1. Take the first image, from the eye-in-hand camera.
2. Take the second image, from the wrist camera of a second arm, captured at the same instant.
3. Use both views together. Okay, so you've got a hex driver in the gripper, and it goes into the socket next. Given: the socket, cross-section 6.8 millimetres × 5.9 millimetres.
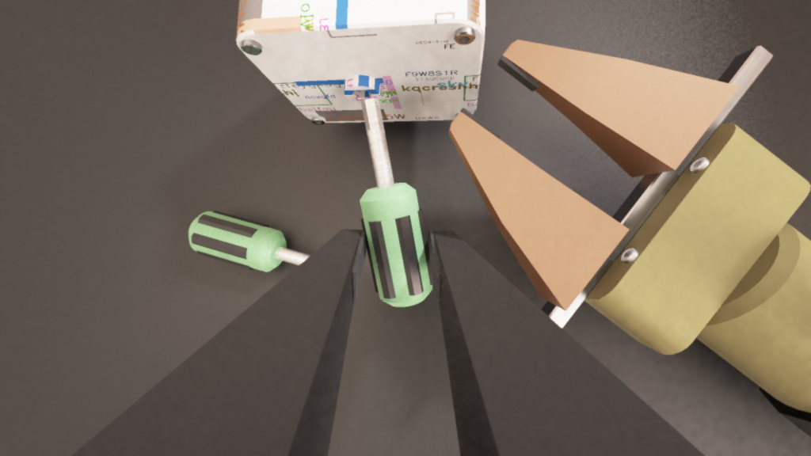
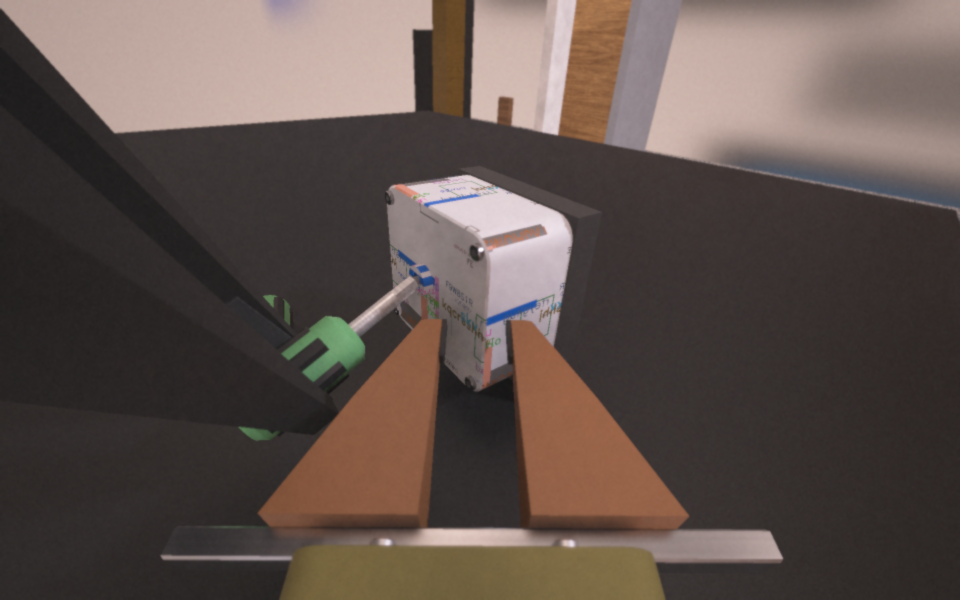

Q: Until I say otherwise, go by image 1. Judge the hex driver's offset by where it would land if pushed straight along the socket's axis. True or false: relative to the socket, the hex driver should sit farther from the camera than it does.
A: True

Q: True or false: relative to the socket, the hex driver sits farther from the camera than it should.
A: False

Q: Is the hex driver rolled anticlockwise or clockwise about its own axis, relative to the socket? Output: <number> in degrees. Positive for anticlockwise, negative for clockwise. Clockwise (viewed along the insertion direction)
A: -9.0

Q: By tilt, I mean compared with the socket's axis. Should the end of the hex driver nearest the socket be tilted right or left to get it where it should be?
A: right

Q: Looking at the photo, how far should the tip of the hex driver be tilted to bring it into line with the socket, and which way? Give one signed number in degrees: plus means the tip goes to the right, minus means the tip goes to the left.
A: 13.9°

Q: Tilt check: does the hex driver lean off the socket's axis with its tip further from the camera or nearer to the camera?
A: Nearer

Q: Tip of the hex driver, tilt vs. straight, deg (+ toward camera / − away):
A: 17.2°
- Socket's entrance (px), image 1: (362, 94)
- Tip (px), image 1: (369, 99)
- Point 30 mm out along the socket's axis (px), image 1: (358, 180)
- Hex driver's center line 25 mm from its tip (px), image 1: (383, 172)
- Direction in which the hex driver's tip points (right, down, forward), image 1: [-0.18, -0.96, -0.21]
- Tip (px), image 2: (414, 282)
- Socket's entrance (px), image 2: (416, 280)
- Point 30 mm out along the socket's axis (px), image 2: (341, 302)
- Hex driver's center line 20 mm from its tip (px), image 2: (373, 315)
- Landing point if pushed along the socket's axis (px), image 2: (420, 280)
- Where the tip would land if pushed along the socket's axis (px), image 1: (369, 92)
